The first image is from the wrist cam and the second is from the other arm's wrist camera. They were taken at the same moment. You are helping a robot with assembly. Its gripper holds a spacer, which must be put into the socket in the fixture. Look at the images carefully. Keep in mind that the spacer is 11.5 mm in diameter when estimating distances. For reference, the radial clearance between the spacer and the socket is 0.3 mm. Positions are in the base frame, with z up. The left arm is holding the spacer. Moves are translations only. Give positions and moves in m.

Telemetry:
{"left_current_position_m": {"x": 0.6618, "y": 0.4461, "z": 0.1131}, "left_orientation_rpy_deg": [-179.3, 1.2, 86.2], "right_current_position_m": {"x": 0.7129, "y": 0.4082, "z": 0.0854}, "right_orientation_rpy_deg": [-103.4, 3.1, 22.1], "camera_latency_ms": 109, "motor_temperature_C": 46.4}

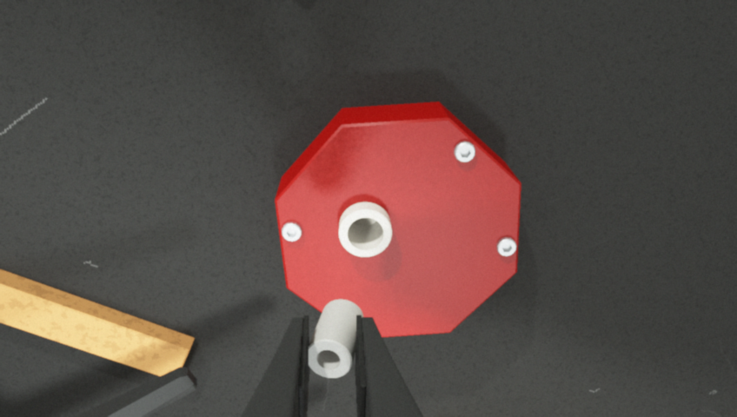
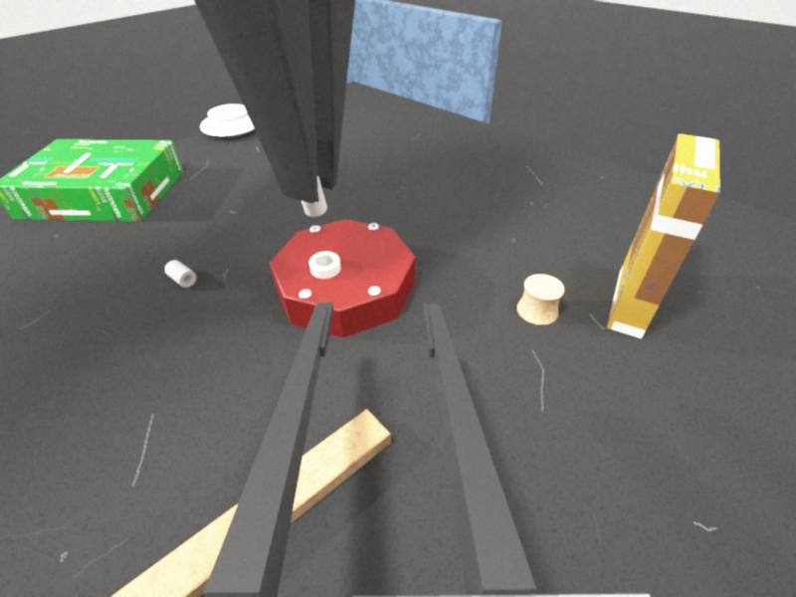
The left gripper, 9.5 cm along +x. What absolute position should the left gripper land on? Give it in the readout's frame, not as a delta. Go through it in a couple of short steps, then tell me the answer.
Now at {"x": 0.6618, "y": 0.4461, "z": 0.1131}
Move by {"x": 0.0950, "y": 0.0000, "z": 0.0000}
x: 0.6618 + 0.0950 = 0.7568
y: 0.4461 + 0.0000 = 0.4461
z: 0.1131 + 0.0000 = 0.1131
So: {"x": 0.7568, "y": 0.4461, "z": 0.1131}
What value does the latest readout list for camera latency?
109 ms
